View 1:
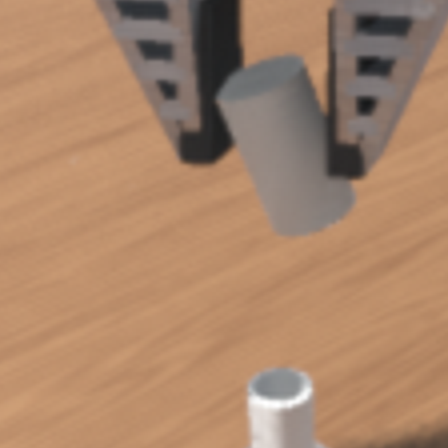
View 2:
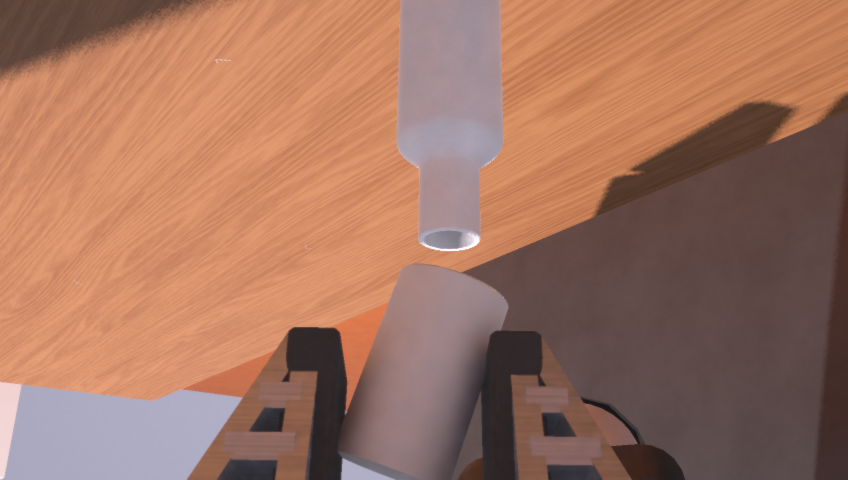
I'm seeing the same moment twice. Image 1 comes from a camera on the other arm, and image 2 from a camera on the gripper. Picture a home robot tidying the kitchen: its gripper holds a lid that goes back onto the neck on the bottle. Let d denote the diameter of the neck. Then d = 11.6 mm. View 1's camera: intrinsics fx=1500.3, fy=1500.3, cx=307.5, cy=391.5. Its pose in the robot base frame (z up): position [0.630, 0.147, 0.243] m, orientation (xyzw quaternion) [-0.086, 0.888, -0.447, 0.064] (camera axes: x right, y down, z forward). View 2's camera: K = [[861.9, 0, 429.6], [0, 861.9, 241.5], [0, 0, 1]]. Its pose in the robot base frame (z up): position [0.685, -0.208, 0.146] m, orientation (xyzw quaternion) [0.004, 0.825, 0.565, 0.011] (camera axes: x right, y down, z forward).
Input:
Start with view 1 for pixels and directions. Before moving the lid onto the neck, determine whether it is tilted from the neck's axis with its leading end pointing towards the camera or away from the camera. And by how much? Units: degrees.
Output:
4° towards
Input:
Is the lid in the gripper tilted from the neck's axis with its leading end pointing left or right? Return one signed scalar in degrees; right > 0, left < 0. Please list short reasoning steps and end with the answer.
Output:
Leading end at (314, 213)
20 mm back along its center line: (275, 117)
If it were straight, that would be at (310, 113)
The difference has a component of 35.4 px left
At about 5.69 px/mm, that's 35.4 / 5.69 = 6.2 mm
Its rear end leans asin(6.2 / 20) = 18° that way, so its leading end points right
Answer: 18
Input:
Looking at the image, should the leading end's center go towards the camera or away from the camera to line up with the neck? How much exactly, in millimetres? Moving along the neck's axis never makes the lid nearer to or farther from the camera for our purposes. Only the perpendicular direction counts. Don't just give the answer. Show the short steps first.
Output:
View 1: leading end at (314, 213), neck at (279, 386)
View 2: leading end at (454, 288), neck at (449, 240)
Let g be the gap along the axis, d the offset away from view 1's camera, and s the offset to the right in view 1
s ≈ 7.7 mm
In view 1 it looks 31.2 mm out along the axis: 0.81 g + 0.59 d - 0.01 s = 31.2
In view 2 it looks 7.0 mm out along the axis: 0.93 g - 0.35 d - 0.09 s = 7.0
Solving: g = 18.6 mm, d = 27.5 mm
Answer: 27.5 mm towards
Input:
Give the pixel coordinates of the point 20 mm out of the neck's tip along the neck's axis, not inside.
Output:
(274, 290)
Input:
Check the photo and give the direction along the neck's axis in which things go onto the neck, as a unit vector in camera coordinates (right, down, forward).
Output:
[0.04, 0.80, 0.59]
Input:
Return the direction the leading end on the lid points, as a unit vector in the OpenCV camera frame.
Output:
[0.35, 0.79, 0.51]
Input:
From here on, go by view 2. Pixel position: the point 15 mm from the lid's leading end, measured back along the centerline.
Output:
(420, 384)
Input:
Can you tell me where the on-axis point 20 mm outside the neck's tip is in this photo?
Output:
(448, 345)
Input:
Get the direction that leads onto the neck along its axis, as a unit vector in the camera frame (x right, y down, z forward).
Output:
[0.01, -0.93, 0.36]
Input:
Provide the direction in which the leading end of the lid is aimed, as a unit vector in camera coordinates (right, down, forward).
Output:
[0.33, -0.88, 0.33]
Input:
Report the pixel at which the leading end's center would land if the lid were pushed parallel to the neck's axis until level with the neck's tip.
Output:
(455, 172)
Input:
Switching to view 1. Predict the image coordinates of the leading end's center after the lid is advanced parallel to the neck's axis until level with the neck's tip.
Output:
(317, 299)
